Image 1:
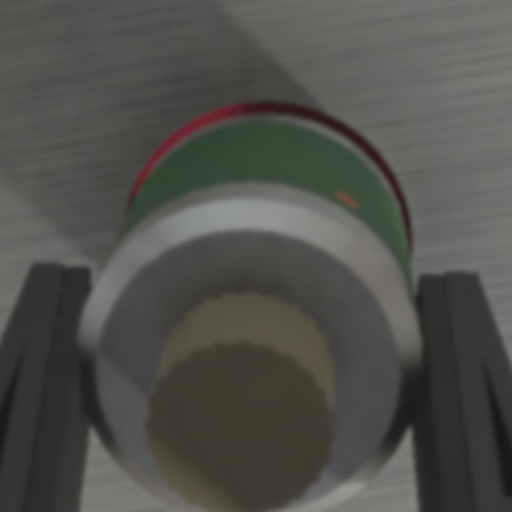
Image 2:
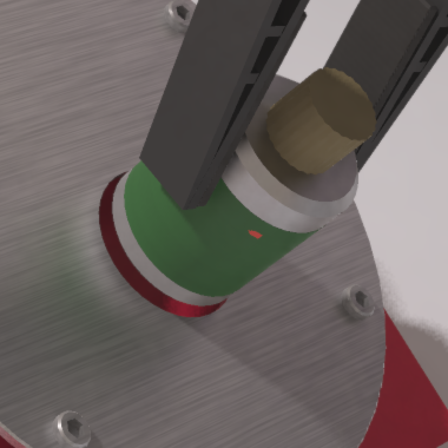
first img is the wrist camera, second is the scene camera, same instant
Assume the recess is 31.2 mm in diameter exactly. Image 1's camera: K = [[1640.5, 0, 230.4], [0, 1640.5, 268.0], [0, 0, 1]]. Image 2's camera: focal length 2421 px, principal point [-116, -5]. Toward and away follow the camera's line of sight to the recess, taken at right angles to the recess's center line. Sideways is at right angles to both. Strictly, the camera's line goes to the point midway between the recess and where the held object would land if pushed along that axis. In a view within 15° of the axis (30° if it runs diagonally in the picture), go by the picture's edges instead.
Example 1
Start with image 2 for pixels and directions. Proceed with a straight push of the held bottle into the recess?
Yes. It's lined up and straight, so slide it straight in.
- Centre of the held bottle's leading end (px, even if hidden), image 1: [266, 246]
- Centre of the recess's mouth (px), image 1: [267, 243]
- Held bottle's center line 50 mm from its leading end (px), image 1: [239, 428]
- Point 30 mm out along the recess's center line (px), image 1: [253, 337]
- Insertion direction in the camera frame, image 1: [0.06, -0.29, 0.95]
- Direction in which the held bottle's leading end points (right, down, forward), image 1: [0.06, -0.29, 0.95]
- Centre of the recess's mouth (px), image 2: [167, 242]
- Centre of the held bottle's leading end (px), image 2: [171, 239]
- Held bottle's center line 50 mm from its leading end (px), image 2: [341, 104]
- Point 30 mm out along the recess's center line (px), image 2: [265, 164]
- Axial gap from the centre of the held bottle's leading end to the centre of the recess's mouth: 0.13 cm
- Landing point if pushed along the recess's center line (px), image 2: [167, 242]
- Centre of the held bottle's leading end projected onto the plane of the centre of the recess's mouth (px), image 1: [266, 243]
